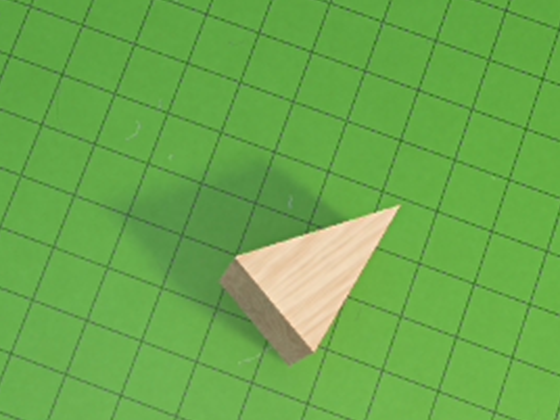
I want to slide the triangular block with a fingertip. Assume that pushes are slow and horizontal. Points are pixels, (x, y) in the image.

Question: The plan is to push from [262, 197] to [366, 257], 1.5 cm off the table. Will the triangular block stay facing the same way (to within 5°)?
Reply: No
